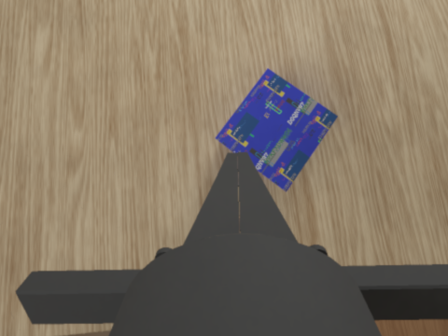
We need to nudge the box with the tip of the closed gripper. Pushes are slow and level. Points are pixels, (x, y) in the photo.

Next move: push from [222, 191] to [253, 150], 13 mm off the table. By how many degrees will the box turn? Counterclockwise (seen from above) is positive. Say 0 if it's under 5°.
0
